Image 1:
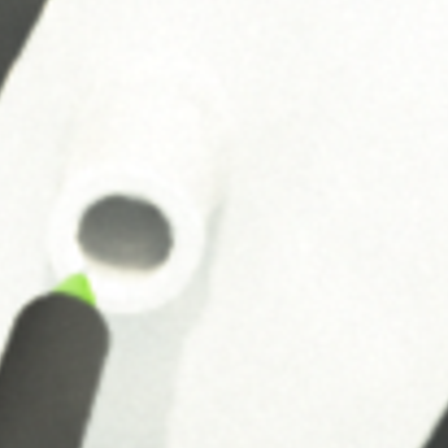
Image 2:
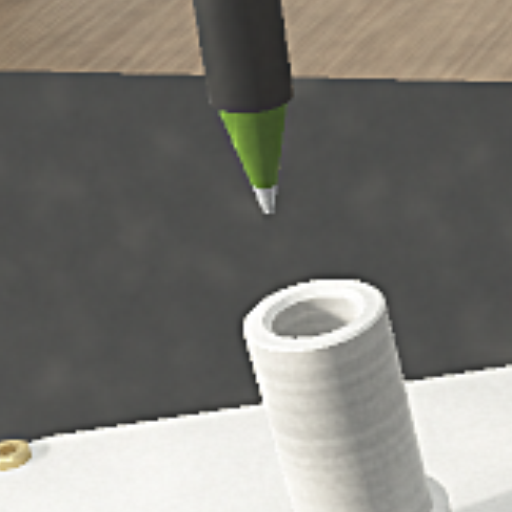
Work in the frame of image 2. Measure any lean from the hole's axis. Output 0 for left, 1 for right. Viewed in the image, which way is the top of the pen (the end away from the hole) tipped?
1

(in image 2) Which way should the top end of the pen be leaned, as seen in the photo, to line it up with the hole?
Left

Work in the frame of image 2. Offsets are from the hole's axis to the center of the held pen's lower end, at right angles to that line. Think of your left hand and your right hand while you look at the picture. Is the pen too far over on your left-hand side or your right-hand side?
It's too far over on the left-hand side.

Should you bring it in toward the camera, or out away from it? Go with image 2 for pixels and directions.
Out away from it

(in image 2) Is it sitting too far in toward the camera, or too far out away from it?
Too far in toward the camera

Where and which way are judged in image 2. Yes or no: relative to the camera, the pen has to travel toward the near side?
No
